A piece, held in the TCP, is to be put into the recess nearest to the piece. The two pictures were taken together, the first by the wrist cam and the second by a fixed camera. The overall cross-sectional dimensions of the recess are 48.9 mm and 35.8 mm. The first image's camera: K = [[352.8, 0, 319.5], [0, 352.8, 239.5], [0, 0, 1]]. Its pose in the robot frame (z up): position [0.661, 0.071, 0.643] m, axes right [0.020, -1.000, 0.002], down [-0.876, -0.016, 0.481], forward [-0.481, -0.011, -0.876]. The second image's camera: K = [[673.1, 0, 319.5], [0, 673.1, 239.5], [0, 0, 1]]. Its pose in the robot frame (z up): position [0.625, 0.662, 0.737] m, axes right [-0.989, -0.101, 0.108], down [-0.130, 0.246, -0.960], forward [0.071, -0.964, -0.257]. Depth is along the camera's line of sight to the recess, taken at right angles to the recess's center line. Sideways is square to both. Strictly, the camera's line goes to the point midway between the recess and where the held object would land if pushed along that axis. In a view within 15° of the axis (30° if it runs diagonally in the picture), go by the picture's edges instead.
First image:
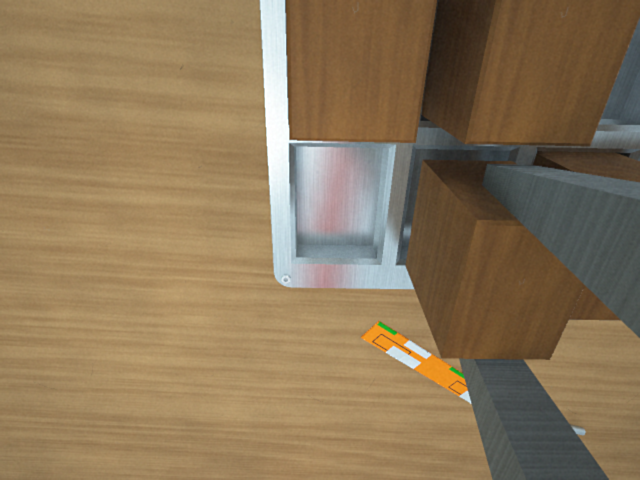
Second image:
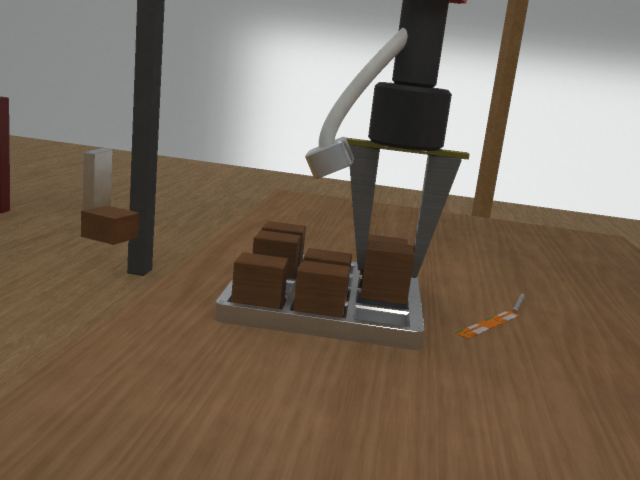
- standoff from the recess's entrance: 3.1 mm
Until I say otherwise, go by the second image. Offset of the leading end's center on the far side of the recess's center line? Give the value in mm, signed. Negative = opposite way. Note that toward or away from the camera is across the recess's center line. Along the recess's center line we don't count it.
-0.1
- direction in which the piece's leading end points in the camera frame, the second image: [-0.11, 0.96, 0.26]
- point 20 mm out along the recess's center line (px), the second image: [384, 280]
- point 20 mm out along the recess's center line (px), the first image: [470, 234]
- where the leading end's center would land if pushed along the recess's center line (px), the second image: [383, 299]
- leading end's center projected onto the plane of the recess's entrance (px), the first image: [451, 213]
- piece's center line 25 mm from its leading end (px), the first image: [478, 248]
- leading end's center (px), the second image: [383, 296]
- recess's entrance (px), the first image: [452, 211]
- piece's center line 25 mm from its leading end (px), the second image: [387, 273]
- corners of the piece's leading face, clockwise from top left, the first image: [424, 161], [508, 163], [479, 264], [407, 262]
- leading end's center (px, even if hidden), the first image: [453, 216]
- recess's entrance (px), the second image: [382, 299]
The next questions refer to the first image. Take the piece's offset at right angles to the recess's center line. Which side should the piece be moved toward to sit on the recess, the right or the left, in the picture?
right
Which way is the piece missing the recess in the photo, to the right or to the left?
It's missing it to the left.
